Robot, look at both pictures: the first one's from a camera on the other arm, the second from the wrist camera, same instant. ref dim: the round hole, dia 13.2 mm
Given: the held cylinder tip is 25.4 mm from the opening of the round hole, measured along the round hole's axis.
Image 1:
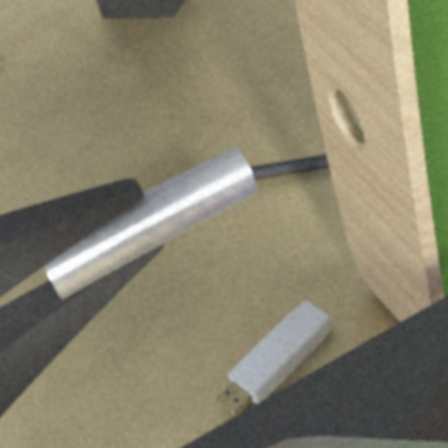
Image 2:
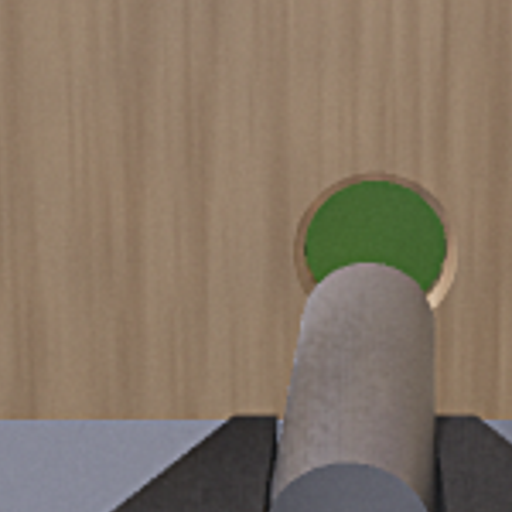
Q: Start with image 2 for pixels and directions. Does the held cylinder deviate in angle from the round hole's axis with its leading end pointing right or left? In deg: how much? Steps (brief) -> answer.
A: Leading end at [368, 327]
30 mm back along its center line: [356, 455]
If it were straight, that would be at [370, 447]
The difference has a component of 13.9 px left
At about 14.47 px/mm, that's 13.9 / 14.47 = 1.0 mm
Its back end leans asin(1.0 / 30) = 2° that way, so its leading end points right
Final answer: right, 2°
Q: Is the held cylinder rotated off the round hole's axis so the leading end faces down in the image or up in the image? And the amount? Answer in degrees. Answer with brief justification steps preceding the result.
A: Leading end at [368, 327]
30 mm back along its center line: [356, 455]
If it were straight, that would be at [370, 447]
The difference has a component of 7.8 px down in the image
At about 13.7 px/mm, that's 7.8 / 13.7 = 0.6 mm
Its back end leans asin(0.6 / 30) = 1° that way, so its leading end points up in the image
Final answer: up, 1°
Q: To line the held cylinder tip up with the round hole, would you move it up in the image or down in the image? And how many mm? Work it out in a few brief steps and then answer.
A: Leading end at [368, 327], round hole at [375, 253]
Gap along the axis ≈ 25.4 mm
Pushed straight in, it lands at [366, 250]
Its miss has a component of 2.6 px up in the image
Scale that way ≈ 10.6 px/mm
Offset = 2.6 / 10.6 = 0.2 mm
Final answer: down, 0.2 mm
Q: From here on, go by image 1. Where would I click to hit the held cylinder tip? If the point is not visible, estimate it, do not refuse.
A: [245, 170]
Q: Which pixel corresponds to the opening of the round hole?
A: [346, 118]
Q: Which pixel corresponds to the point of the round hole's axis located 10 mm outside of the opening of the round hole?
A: [307, 139]
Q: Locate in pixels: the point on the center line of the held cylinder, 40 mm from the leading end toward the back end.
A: [75, 260]
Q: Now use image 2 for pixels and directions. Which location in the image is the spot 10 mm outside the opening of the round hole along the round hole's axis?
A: [376, 281]
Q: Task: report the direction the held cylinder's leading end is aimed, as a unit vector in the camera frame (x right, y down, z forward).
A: [0.03, -0.29, 0.96]
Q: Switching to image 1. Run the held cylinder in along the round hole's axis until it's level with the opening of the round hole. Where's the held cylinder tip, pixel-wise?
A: [346, 116]
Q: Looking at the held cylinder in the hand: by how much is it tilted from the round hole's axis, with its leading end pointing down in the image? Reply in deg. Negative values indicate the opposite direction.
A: 2
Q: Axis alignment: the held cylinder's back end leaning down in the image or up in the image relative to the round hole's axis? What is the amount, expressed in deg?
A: up, 2°
